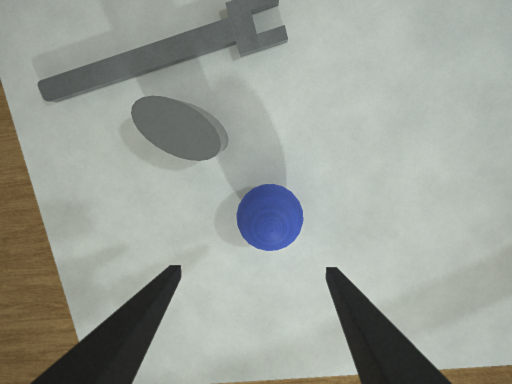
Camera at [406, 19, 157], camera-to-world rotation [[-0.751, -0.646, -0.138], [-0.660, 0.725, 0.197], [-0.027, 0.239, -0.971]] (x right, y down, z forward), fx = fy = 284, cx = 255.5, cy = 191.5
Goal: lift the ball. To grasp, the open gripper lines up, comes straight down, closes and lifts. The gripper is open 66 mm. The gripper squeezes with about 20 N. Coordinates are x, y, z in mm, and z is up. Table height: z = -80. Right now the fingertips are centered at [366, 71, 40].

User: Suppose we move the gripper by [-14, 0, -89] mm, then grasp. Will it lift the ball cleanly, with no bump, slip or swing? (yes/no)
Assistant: yes
